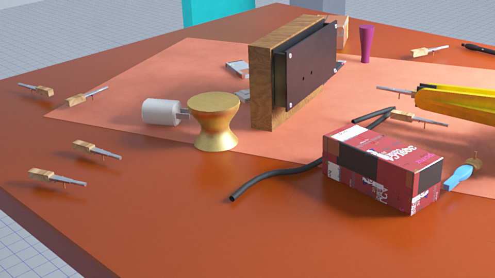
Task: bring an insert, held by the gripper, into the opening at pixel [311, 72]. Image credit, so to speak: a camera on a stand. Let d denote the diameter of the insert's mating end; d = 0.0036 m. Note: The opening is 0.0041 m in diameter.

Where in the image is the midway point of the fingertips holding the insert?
(417, 94)
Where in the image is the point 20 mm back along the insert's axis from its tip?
(396, 90)
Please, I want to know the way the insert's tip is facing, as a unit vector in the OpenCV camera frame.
[-0.87, -0.20, 0.45]
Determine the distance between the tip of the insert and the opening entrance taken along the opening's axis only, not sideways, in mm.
69.4
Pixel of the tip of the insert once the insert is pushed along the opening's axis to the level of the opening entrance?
(313, 77)
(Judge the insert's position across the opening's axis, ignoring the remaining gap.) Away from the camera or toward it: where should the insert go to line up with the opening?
Toward it
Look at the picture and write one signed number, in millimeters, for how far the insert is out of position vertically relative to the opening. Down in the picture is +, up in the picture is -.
+4.5 mm
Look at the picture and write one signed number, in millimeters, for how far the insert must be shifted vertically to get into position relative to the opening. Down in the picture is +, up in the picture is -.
-4.5 mm
